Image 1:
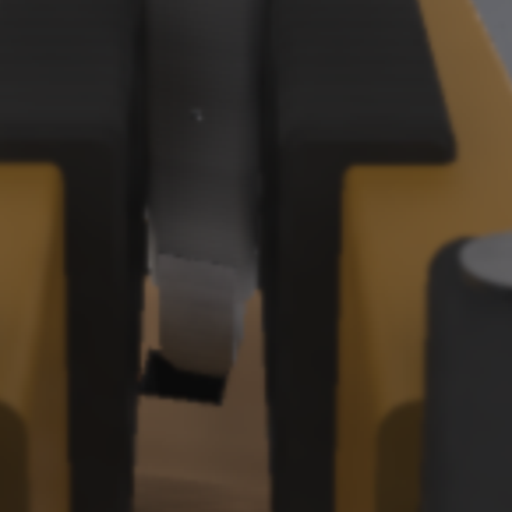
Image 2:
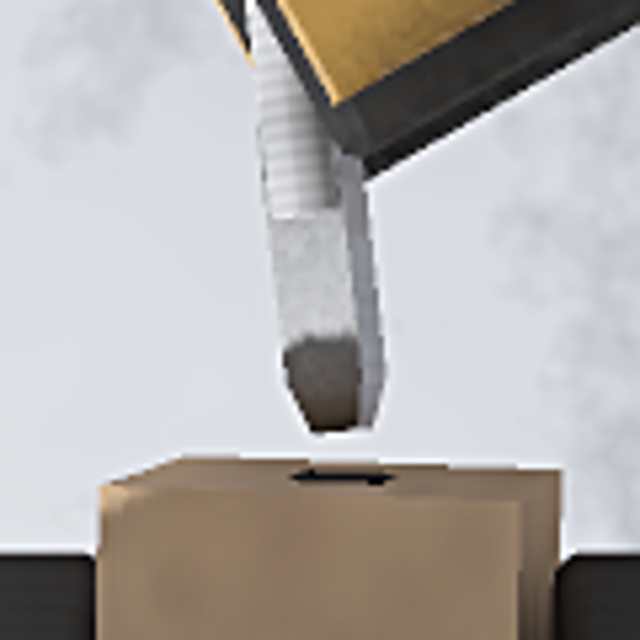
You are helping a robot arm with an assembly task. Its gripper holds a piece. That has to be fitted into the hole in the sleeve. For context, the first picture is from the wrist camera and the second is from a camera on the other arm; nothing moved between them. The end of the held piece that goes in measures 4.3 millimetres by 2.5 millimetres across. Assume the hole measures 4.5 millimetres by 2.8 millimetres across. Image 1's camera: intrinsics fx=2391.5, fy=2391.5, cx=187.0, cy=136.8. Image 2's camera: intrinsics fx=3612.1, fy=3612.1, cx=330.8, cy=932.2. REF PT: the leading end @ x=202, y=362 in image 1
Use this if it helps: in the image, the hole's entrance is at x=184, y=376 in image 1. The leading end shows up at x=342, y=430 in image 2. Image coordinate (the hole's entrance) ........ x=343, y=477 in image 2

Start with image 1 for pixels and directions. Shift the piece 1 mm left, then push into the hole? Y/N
No. Swing the piece's back end 6° left and 7° closer to the camera, pivoting on its leading end. Roll it 3° counterclockwise, as seen from its back end. Then make that move, and guide it straight in.

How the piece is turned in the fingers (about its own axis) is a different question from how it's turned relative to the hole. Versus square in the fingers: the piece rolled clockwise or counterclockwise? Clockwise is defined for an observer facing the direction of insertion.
clockwise
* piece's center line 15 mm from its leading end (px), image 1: x=202, y=178
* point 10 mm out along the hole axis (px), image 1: x=169, y=279
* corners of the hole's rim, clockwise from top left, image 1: x=151, y=352, x=227, y=361, x=218, y=402, x=141, y=392
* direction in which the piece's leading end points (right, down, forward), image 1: [0.00, 0.71, 0.70]
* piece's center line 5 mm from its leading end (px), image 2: x=325, y=278
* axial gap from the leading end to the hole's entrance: 1 mm
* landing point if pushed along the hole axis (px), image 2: x=341, y=474
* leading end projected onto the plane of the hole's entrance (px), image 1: x=204, y=376

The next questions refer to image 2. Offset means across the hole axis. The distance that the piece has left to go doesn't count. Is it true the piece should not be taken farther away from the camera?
Yes

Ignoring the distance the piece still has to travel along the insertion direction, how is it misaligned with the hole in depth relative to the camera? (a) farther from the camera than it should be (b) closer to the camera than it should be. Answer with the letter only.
a
